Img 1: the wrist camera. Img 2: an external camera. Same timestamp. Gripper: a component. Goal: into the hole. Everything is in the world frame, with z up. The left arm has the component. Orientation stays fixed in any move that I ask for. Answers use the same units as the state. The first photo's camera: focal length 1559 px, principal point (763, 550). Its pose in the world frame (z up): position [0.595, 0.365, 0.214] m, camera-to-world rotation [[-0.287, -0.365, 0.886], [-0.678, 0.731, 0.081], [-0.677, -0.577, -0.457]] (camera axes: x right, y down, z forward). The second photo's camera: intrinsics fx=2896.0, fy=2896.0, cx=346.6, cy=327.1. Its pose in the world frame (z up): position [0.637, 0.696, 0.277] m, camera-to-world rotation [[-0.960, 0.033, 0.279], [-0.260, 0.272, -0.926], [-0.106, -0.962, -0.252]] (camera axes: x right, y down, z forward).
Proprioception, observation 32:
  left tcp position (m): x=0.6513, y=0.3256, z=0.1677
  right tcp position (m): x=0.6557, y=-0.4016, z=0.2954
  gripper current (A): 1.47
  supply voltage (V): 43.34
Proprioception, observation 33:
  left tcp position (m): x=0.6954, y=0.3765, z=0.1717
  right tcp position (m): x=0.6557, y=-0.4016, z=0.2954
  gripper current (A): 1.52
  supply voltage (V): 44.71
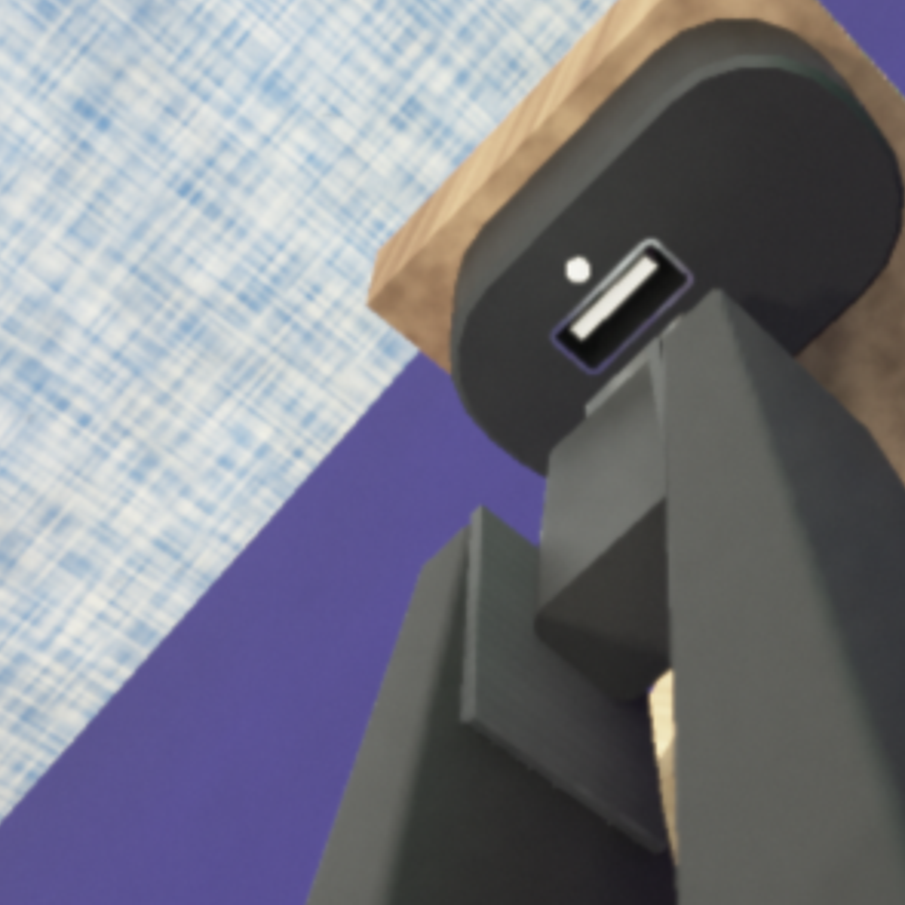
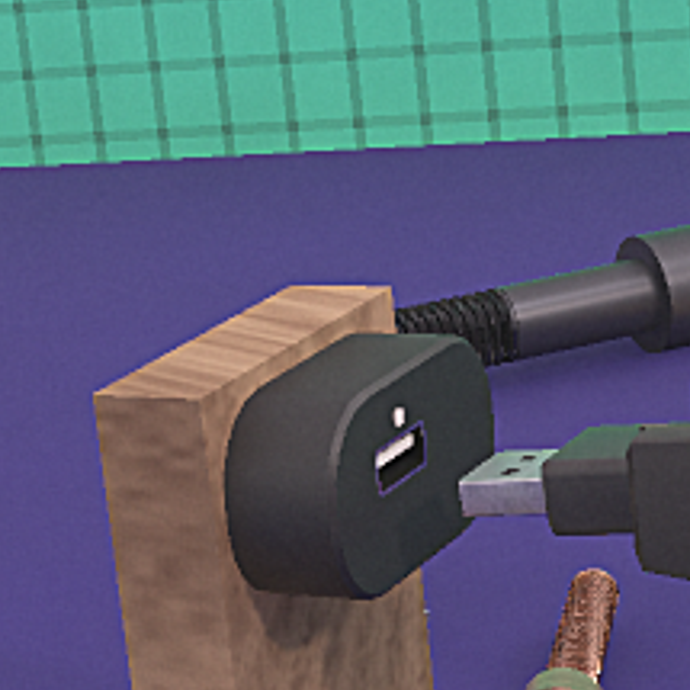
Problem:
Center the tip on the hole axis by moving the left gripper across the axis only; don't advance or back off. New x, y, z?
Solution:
x=0.6954, y=0.3766, z=0.1745
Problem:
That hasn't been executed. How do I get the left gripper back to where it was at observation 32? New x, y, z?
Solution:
x=0.6513, y=0.3256, z=0.1677
